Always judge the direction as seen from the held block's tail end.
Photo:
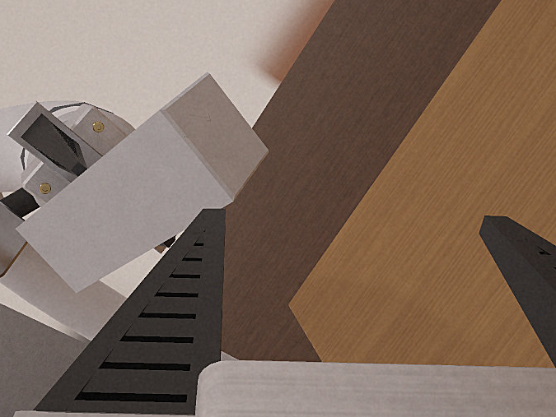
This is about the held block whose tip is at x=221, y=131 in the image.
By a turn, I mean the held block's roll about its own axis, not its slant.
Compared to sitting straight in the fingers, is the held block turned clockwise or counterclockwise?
counterclockwise
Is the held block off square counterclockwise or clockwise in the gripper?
counterclockwise
